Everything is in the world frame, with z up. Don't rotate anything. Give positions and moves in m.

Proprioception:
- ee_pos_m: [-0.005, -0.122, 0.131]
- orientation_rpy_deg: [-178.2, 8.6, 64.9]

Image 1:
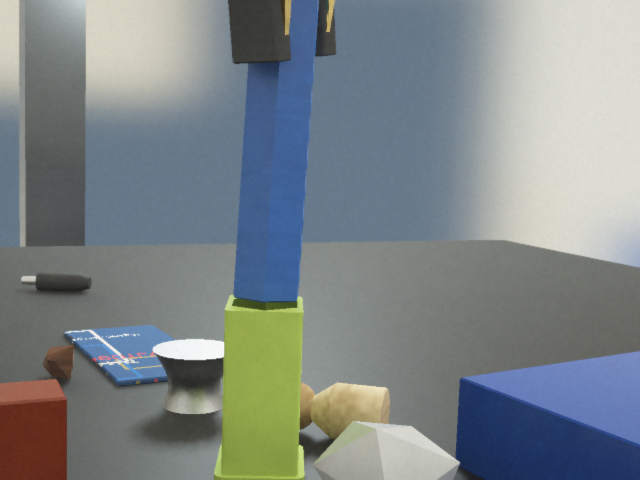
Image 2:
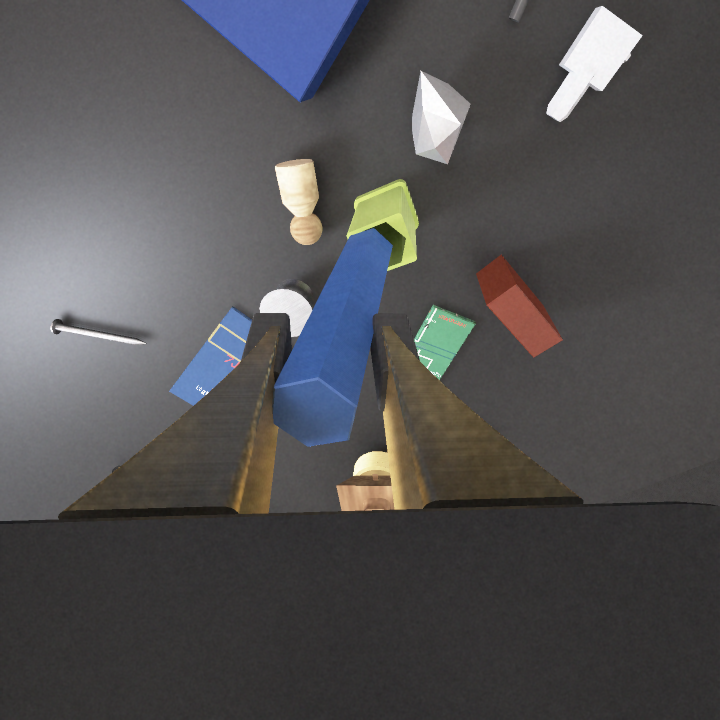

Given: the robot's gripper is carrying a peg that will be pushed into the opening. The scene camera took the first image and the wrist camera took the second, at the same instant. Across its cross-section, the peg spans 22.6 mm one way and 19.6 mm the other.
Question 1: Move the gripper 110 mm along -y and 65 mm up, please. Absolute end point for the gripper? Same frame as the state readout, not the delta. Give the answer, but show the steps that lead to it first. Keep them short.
Now at [-0.005, -0.122, 0.131]
Move by [0.000, -0.110, 0.065]
x: -0.005 + 0.000 = -0.005
y: -0.122 - 0.110 = -0.232
z: 0.131 + 0.065 = 0.196
Answer: [-0.005, -0.232, 0.196]

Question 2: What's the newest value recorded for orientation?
[-178.2, 8.6, 64.9]
